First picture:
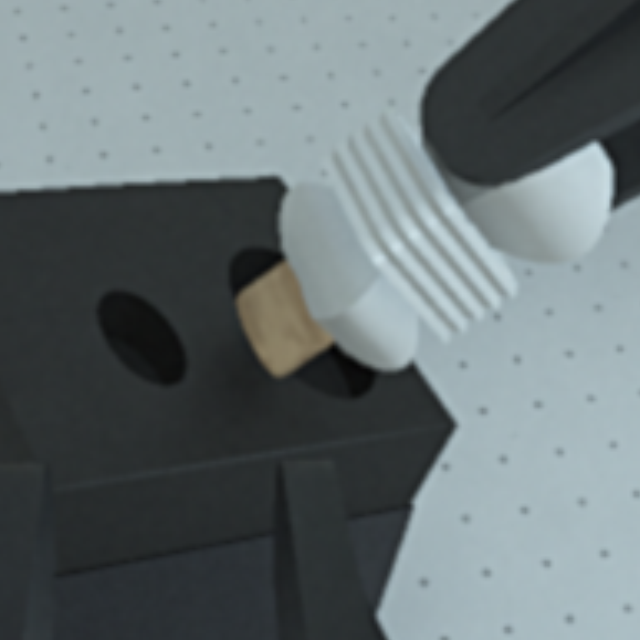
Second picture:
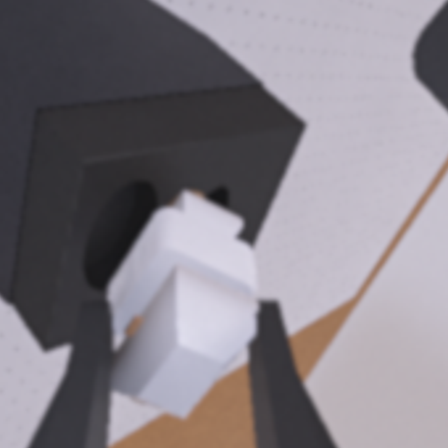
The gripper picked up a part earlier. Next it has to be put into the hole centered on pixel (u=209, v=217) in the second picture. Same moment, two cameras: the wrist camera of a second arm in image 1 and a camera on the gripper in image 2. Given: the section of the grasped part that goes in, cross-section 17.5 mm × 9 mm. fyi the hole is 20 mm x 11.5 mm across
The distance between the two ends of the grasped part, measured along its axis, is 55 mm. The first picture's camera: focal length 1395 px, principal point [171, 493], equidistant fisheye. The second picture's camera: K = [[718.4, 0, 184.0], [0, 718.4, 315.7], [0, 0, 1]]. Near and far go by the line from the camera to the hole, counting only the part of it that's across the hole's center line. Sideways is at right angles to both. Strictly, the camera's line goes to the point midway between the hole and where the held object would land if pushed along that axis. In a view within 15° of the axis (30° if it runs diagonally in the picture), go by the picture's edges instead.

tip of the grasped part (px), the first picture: [258, 336]
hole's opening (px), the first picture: [141, 336]
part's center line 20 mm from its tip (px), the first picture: [372, 255]
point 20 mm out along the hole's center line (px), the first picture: [179, 228]
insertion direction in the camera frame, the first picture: [-0.27, 0.64, 0.72]
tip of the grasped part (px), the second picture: [179, 218]
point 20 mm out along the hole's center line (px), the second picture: [257, 267]
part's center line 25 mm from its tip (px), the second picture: [179, 282]
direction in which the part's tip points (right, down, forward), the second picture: [-0.01, -0.63, 0.77]
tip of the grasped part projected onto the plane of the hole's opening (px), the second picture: [169, 208]
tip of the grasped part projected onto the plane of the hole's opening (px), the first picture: [249, 356]
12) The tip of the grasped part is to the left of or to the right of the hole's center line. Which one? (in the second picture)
left
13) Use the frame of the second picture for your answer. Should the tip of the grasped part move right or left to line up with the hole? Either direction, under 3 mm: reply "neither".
right
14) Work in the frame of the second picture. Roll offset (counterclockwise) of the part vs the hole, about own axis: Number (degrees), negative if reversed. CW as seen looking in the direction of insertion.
-17
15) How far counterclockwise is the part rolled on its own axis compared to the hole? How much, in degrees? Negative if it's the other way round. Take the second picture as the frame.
-17
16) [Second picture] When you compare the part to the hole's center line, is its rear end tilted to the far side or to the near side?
near side
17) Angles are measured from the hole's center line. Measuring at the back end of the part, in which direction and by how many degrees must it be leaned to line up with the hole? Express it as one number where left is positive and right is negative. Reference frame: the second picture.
-20°
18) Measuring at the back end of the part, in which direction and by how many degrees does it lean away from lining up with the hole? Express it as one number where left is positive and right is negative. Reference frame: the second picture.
+20°
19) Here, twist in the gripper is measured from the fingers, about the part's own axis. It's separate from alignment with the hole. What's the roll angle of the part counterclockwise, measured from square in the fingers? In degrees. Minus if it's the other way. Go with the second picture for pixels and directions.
-30
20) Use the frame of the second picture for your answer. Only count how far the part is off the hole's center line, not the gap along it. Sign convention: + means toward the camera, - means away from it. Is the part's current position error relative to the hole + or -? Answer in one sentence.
The error is +.
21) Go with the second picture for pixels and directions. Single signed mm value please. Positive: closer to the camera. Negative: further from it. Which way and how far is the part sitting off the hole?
15.1
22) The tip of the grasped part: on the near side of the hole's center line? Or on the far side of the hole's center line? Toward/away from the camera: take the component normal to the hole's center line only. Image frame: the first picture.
far side
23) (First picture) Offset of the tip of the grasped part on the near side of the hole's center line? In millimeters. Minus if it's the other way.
-4.5
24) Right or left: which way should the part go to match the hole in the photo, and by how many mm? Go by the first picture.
Left, 15.5 mm
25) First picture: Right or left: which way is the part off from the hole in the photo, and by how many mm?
Right, 15.5 mm
